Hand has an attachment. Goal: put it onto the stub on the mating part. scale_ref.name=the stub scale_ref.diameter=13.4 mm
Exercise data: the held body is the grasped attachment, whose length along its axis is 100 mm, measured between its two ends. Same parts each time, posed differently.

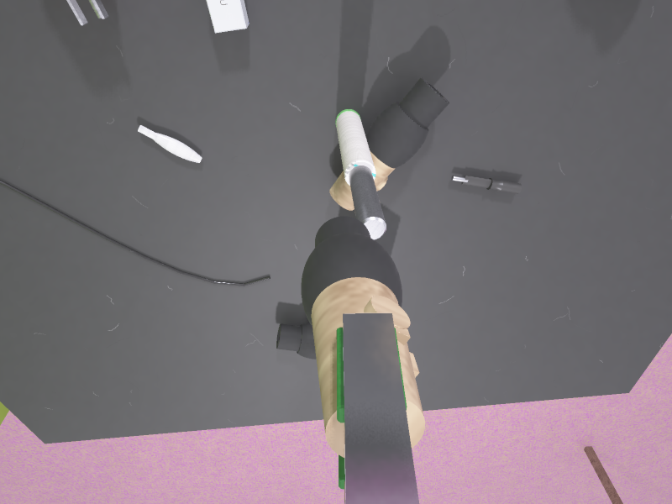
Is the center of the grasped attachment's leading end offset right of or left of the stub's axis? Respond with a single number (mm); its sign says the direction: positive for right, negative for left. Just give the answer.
-14
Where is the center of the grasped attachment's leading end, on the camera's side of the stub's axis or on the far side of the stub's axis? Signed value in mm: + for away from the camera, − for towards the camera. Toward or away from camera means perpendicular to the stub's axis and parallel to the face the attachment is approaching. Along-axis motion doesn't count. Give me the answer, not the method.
-3
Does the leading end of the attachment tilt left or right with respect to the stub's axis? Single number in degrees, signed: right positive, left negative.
-2

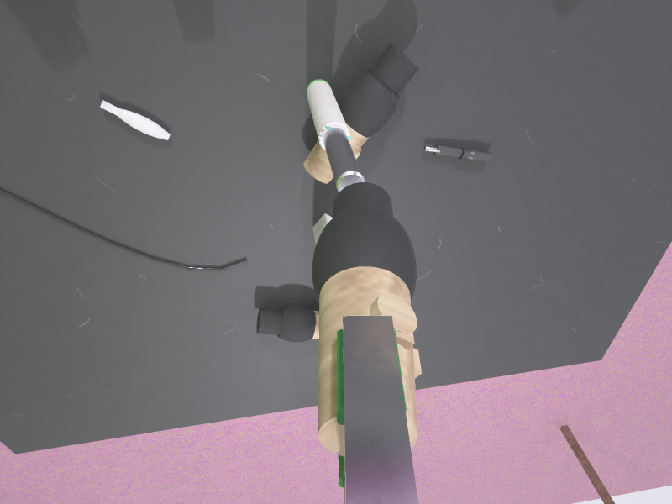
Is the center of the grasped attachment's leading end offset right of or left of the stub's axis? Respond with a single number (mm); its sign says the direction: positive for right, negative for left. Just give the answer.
2
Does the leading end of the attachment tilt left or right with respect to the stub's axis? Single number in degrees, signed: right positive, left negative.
10
